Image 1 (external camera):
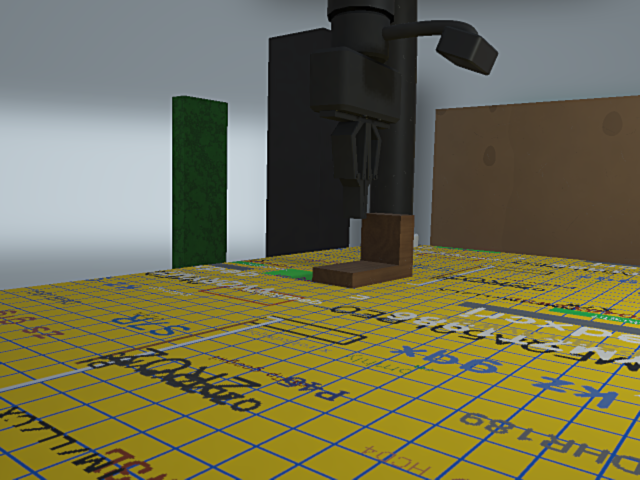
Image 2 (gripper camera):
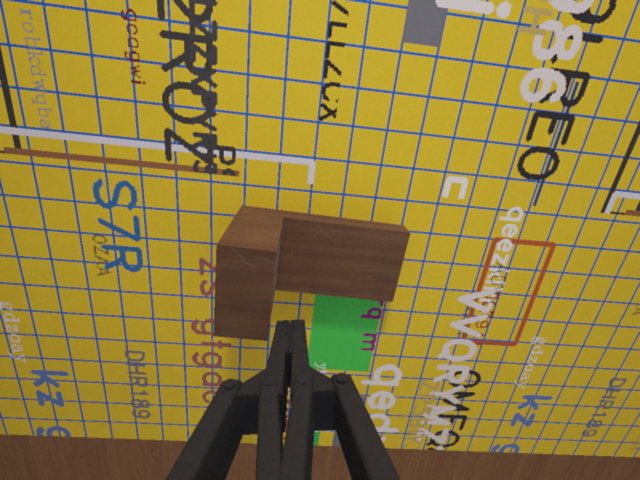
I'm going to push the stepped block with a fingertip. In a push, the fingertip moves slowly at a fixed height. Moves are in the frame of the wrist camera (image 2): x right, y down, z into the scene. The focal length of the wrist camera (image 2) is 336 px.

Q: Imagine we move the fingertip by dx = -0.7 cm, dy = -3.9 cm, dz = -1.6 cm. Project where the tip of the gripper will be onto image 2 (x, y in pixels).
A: (275, 264)

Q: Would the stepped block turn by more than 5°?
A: No

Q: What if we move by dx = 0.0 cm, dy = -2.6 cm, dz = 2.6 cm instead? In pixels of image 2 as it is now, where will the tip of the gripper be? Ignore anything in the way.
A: (295, 280)

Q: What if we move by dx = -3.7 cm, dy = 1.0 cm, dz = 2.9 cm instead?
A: (235, 339)

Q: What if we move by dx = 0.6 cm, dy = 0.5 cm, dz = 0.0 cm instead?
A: (302, 345)
